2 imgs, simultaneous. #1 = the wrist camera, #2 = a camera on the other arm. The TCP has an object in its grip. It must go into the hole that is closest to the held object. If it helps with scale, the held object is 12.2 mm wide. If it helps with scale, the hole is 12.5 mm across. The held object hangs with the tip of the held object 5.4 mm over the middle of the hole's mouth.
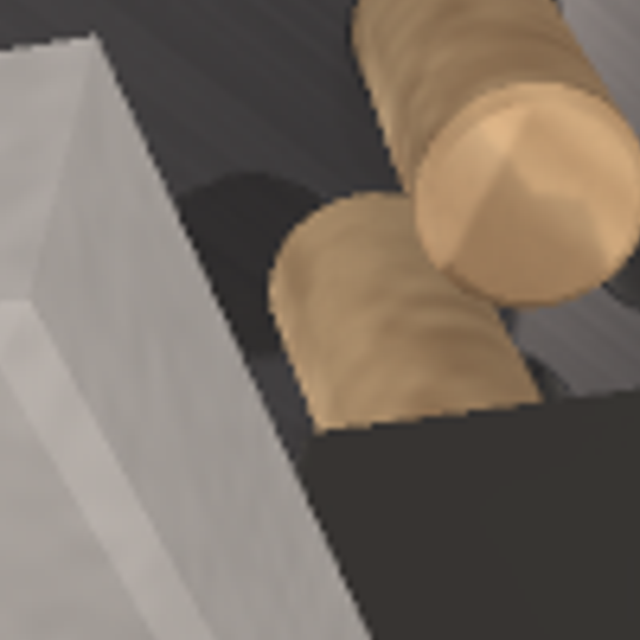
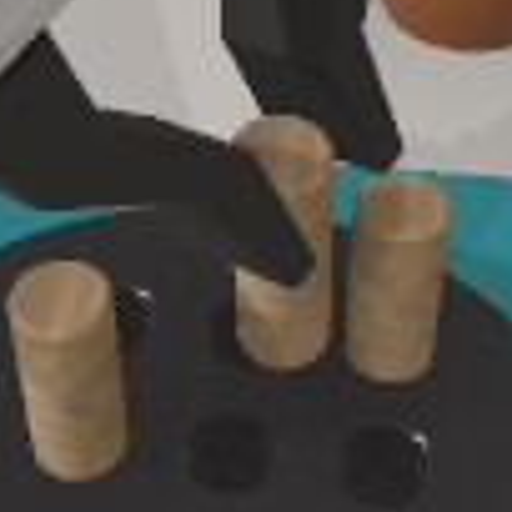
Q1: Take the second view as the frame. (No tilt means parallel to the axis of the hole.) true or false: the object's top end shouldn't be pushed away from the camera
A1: false

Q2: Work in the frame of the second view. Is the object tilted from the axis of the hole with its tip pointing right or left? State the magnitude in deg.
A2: right, 1.2°

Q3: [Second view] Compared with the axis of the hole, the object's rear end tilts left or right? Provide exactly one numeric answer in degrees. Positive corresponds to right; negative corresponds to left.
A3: -1.2

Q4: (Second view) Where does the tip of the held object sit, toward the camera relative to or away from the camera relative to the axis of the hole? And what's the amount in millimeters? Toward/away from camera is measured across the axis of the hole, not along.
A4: toward, 4.5 mm

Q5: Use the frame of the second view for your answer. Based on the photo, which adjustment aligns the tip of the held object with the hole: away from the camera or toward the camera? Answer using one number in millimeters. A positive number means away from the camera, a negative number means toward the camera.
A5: 4.5
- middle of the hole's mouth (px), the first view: [254, 269]
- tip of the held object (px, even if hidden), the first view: [366, 277]
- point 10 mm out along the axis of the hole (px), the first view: [266, 336]
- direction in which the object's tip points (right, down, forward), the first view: [-0.31, -0.59, 0.74]
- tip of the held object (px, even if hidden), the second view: [284, 331]
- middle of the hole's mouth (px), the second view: [248, 331]
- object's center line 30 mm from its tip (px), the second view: [281, 198]
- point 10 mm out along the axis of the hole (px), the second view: [247, 283]
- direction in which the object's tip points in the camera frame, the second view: [0.01, 0.66, 0.75]
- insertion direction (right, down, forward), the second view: [-0.01, 0.76, 0.65]
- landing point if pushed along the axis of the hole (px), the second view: [283, 356]
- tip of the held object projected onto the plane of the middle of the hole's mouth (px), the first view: [356, 243]

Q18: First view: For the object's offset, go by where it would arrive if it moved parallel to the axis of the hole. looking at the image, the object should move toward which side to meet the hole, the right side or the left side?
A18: the left side

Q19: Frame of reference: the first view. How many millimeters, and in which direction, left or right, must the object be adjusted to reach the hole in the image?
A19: 6.6 mm, left
